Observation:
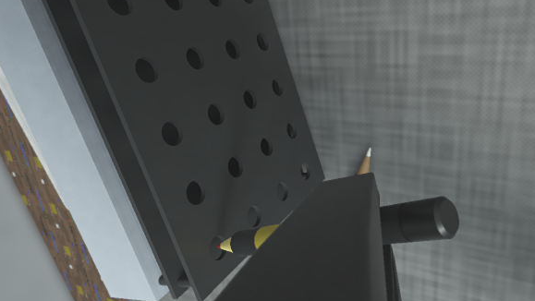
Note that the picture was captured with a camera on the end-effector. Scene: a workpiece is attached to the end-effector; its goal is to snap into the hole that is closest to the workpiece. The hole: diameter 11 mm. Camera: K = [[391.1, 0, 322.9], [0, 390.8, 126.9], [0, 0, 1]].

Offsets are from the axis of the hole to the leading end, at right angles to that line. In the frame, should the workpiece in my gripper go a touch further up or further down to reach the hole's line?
down
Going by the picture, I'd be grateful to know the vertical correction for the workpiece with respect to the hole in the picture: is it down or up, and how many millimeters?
Down, 0.8 mm
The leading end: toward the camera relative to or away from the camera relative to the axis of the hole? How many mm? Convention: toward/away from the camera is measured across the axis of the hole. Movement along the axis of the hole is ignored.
0.7 mm toward
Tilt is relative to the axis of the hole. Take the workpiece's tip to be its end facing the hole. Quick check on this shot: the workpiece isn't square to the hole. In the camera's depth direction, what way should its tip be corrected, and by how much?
Toward the camera, 17°
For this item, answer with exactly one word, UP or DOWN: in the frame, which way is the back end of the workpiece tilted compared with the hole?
UP
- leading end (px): (217,246)
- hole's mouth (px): (218,248)
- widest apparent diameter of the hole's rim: 25 px
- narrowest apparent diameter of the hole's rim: 17 px
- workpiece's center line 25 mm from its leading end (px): (245,242)
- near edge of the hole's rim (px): (209,248)
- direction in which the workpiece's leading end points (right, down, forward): [-0.66, 0.27, 0.70]
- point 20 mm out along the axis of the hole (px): (250,247)
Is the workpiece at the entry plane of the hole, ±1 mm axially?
yes
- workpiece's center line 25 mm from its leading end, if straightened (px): (259,246)
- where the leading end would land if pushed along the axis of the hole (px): (217,246)
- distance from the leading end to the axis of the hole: 1.0 mm
